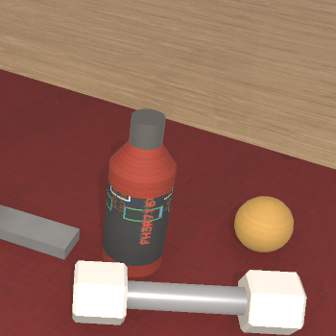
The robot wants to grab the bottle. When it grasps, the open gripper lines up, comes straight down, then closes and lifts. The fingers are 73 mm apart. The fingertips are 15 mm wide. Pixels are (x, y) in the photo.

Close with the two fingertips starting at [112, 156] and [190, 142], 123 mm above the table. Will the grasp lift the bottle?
Yes.
